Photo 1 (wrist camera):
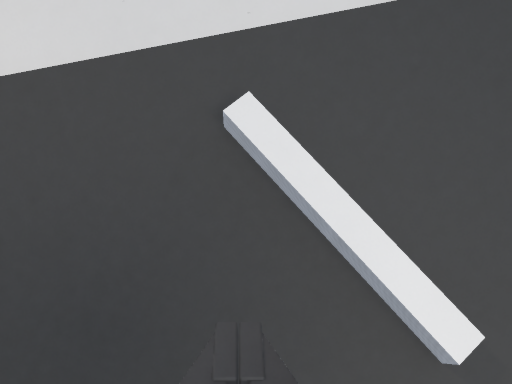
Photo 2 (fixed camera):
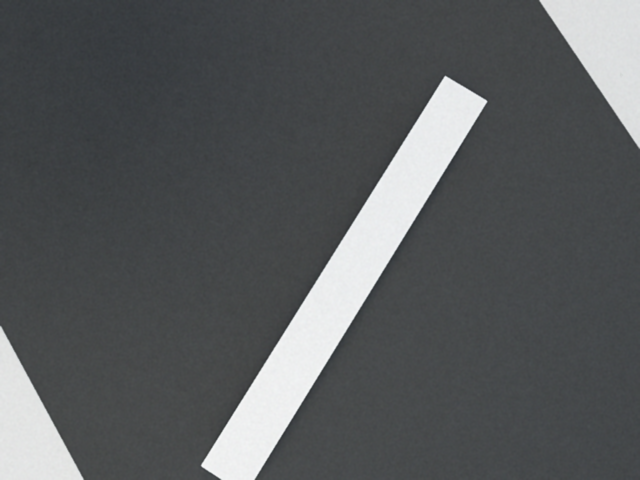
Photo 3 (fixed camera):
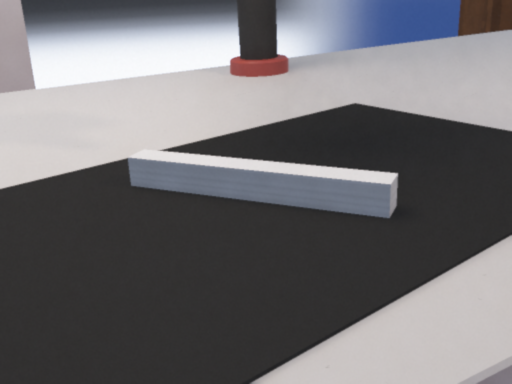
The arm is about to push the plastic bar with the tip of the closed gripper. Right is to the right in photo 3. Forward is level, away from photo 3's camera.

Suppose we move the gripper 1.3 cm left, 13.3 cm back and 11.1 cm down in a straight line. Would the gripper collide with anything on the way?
No
